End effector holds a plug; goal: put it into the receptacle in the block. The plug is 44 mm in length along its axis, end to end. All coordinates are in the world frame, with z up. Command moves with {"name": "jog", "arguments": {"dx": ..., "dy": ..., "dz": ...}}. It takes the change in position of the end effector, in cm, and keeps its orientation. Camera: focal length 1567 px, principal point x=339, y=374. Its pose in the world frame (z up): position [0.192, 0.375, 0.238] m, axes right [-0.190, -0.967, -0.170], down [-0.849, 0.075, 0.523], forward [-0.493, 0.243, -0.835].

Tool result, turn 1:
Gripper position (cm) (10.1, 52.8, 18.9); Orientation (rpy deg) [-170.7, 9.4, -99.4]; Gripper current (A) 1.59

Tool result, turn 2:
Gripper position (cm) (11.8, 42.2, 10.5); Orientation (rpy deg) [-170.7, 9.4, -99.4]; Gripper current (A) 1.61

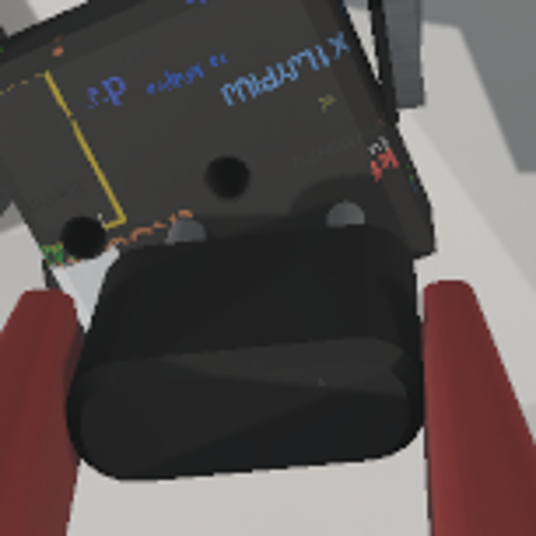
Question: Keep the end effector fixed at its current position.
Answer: {"name": "jog", "arguments": {"dx": 0.0, "dy": 0.0, "dz": 0.0}}
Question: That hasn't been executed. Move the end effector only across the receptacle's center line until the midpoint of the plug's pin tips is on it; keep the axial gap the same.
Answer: {"name": "jog", "arguments": {"dx": 0.4, "dy": 1.2, "dz": 0.2}}
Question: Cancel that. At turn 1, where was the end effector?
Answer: (10.1, 52.8, 18.9)
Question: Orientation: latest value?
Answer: [-170.7, 9.4, -99.4]
